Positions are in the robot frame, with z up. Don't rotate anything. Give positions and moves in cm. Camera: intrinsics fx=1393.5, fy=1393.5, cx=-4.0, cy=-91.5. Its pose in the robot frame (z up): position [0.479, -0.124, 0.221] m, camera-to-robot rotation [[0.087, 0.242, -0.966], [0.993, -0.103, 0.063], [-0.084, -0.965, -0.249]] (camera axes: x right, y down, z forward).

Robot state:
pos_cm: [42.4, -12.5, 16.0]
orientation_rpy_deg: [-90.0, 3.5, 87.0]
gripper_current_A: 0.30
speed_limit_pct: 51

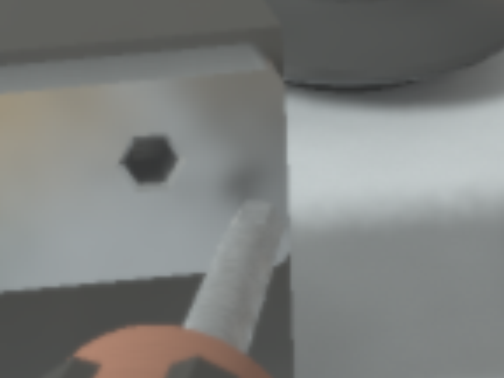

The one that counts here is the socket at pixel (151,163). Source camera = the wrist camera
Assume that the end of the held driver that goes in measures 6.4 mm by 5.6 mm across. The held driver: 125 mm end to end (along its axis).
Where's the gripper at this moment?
[42.4, -12.5, 16.0]

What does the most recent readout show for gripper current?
0.30 A
